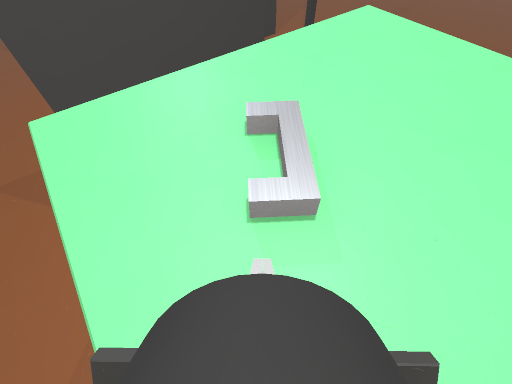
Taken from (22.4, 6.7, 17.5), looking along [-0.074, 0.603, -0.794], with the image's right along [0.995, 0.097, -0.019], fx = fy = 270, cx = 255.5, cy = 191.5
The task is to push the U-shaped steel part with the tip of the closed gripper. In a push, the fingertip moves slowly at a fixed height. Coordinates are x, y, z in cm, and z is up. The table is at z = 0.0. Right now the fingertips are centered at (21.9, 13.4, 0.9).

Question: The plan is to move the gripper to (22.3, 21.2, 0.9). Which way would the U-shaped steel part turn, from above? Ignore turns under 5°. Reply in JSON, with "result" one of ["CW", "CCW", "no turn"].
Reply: {"result": "no turn"}

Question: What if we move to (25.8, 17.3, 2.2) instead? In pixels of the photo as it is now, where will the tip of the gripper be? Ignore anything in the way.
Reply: (325, 208)

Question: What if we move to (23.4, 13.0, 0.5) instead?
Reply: (285, 275)

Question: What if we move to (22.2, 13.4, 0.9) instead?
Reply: (267, 265)

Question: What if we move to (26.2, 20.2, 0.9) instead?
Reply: (324, 187)
